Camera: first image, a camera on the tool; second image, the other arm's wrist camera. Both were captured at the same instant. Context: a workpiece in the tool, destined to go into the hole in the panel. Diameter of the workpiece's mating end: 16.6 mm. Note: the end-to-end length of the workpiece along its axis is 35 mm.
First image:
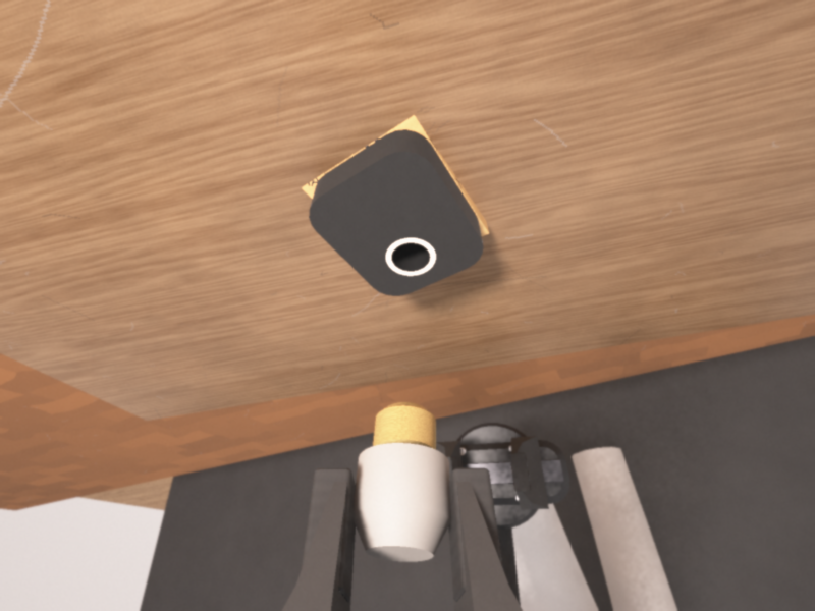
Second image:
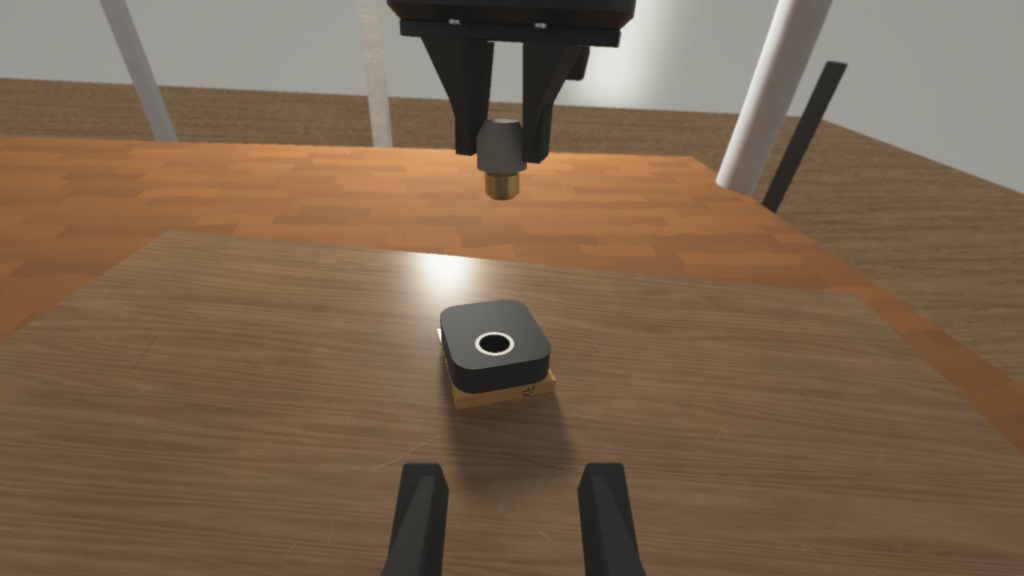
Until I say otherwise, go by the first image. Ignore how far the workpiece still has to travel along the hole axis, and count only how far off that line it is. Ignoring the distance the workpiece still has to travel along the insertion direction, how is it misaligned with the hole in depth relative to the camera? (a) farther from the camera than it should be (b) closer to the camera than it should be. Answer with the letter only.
b
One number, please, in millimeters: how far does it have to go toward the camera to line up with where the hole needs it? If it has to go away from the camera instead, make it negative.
-12.2 mm
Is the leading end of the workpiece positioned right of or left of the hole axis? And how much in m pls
left, 0.0017 m
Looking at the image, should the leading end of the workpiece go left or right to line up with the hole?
right
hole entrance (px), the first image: (410, 257)
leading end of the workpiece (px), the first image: (406, 412)
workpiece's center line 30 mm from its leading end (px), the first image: (400, 531)
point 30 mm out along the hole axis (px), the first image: (411, 310)
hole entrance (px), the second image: (494, 343)
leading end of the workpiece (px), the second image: (502, 197)
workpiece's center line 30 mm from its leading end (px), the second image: (501, 131)
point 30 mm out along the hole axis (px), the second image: (495, 296)
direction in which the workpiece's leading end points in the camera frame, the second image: [-0.01, 0.89, 0.46]
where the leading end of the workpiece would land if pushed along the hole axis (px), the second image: (498, 330)
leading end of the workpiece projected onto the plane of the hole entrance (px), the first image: (406, 235)
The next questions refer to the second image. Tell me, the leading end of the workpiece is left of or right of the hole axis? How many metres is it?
right, 0.0017 m
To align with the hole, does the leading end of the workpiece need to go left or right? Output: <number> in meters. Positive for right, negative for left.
-0.0017
